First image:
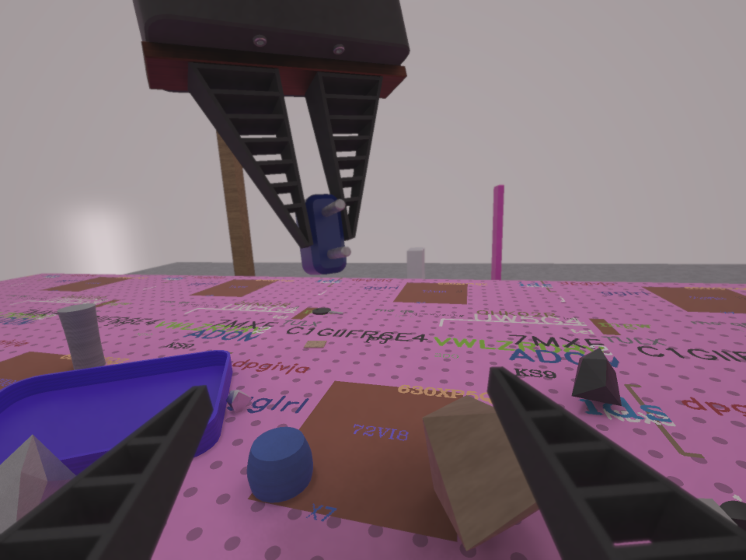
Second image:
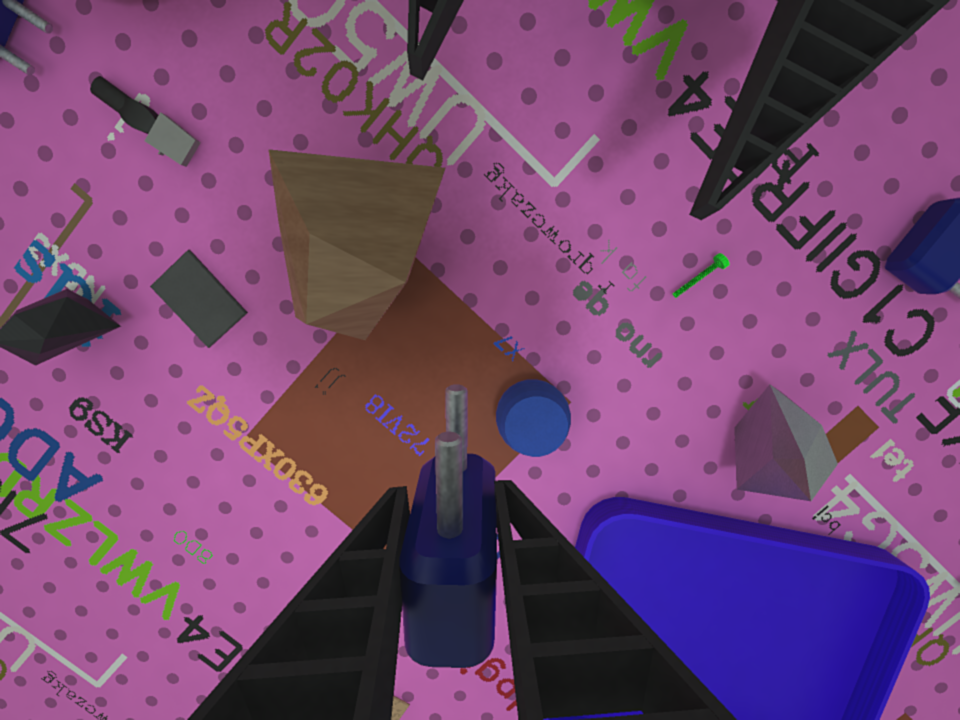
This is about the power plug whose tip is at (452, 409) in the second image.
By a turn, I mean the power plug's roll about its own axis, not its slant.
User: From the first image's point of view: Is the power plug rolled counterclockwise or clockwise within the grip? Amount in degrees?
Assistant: 4.0° clockwise

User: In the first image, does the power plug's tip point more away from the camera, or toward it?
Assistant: toward

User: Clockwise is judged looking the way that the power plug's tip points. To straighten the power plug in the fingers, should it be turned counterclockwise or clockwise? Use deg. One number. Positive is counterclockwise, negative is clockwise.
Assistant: -4.0

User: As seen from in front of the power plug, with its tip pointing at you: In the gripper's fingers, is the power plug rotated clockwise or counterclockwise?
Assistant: clockwise
